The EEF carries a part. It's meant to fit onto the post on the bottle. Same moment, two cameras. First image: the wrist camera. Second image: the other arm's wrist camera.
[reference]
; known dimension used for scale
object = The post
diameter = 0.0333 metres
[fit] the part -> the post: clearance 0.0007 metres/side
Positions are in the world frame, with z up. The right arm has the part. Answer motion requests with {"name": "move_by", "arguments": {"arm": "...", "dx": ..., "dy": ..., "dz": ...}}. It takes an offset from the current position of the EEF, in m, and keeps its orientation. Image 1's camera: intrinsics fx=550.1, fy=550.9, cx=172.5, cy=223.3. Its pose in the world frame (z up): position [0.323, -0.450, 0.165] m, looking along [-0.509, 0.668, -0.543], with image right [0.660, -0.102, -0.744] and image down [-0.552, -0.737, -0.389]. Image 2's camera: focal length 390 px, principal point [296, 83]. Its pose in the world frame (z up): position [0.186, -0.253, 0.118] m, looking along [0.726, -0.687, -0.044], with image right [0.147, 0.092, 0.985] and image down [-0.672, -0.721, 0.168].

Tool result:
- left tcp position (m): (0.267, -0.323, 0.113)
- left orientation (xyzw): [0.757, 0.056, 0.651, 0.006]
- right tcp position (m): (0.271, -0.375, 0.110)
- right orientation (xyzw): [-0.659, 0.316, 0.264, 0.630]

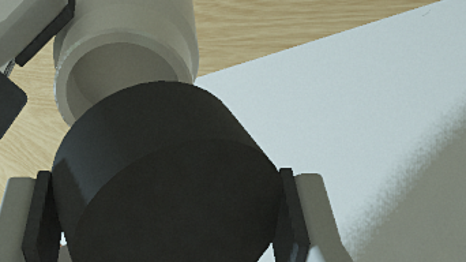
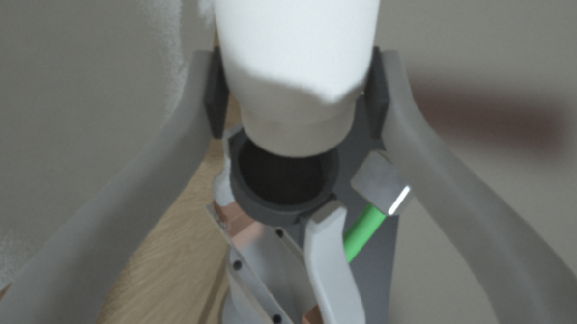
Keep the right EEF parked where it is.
{"name": "move_by", "arguments": {"arm": "right", "dx": 0.000, "dy": 0.000, "dz": 0.000}}

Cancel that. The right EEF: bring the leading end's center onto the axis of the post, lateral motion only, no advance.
{"name": "move_by", "arguments": {"arm": "right", "dx": -0.004, "dy": 0.000, "dz": 0.005}}

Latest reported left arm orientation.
[0.757, 0.056, 0.651, 0.006]
